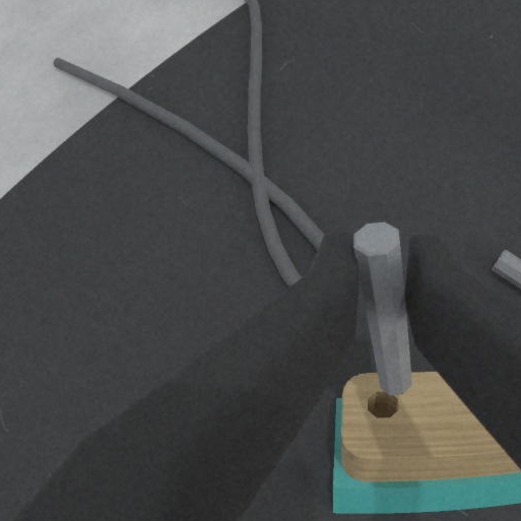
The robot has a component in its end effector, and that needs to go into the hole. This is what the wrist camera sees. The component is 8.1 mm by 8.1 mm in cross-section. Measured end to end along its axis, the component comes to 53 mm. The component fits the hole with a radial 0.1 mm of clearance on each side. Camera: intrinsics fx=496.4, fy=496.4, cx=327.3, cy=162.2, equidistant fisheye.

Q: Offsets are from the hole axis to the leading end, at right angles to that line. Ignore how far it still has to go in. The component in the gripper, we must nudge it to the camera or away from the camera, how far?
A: To the camera, 1.9 mm.

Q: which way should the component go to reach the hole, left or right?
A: left

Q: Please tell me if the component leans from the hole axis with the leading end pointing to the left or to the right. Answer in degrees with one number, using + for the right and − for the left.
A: 8

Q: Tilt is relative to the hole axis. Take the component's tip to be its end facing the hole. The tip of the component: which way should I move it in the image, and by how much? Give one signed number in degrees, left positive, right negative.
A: 8°

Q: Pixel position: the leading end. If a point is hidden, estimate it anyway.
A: [396, 382]

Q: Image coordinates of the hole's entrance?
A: [383, 404]

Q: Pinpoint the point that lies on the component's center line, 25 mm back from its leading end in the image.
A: [388, 328]

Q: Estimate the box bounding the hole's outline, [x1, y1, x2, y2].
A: [367, 391, 398, 418]

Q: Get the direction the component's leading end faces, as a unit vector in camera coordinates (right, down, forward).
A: [0.17, 0.80, 0.58]

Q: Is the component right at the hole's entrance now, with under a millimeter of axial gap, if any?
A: No

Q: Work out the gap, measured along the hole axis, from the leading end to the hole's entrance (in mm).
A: 10.3

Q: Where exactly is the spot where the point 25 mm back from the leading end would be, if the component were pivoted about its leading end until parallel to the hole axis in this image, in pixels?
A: [405, 327]

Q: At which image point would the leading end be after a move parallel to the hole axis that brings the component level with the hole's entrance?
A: [392, 399]
